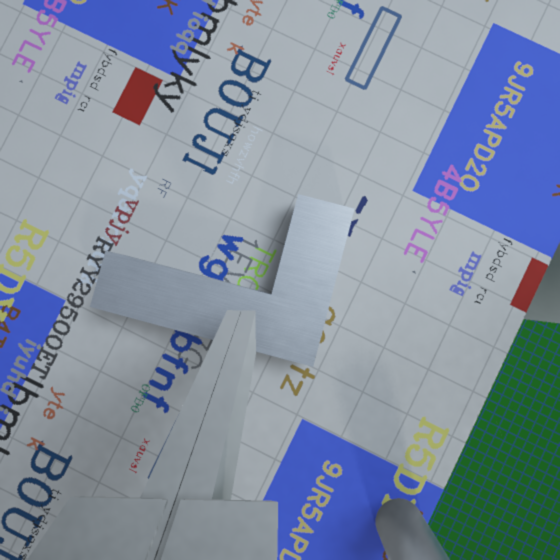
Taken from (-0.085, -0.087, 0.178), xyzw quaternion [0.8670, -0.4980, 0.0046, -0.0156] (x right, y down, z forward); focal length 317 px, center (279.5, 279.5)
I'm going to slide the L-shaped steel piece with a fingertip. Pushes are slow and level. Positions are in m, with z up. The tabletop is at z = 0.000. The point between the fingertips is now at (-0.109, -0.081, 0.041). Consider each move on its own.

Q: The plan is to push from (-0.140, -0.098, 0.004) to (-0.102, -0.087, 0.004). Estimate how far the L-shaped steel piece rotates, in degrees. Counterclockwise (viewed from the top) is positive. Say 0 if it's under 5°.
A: 18

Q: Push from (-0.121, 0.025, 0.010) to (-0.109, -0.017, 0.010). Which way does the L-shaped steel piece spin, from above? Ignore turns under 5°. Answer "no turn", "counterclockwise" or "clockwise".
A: no turn

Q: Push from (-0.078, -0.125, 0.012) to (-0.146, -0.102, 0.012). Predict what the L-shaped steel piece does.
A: It slides, and turns clockwise by about 20° (seen from above).

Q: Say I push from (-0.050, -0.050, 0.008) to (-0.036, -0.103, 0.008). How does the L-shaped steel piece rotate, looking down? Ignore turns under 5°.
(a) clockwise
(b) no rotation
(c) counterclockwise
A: a

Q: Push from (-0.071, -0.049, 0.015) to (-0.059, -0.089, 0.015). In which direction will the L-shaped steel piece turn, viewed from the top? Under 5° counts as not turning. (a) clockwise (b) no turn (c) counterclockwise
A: a

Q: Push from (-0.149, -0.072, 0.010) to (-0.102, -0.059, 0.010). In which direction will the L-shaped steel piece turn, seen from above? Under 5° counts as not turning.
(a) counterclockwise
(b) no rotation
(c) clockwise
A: c

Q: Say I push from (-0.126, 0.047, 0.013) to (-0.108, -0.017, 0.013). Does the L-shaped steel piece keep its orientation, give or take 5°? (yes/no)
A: yes

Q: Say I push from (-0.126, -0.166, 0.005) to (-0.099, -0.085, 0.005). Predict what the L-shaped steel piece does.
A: It slides along with almost no turn.
